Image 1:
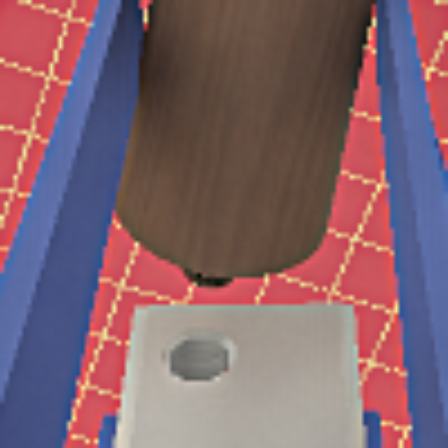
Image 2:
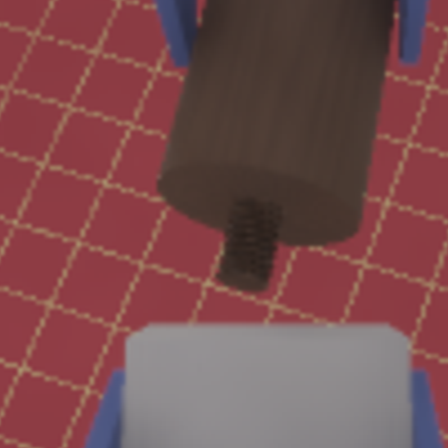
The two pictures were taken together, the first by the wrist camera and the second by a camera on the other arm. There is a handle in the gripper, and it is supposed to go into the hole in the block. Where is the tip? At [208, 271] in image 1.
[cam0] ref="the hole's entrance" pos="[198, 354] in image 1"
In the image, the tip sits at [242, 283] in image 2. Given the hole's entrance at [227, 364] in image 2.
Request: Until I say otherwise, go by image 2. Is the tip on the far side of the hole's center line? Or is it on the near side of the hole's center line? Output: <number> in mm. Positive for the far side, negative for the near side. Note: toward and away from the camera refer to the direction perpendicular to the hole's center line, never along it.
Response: 2.7
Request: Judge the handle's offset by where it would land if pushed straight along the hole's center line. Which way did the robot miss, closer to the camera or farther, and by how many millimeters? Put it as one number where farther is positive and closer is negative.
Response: +2.7 mm
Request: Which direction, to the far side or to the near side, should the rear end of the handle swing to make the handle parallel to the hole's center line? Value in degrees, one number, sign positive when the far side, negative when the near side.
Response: 1.1
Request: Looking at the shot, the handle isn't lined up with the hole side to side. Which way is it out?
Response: Right
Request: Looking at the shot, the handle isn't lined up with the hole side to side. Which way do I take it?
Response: Left
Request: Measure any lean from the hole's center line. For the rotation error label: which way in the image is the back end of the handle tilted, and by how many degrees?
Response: Right, 10.6°
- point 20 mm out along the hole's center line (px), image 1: [194, 241]
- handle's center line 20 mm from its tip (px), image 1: [231, 155]
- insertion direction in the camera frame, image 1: [-0.01, 0.92, 0.40]
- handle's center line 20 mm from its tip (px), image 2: [269, 155]
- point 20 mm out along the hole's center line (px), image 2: [230, 227]
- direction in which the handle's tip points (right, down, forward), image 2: [-0.19, 0.94, -0.28]
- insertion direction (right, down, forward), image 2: [0.00, 0.96, -0.29]
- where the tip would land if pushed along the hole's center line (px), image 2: [240, 369]
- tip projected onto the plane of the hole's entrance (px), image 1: [210, 339]
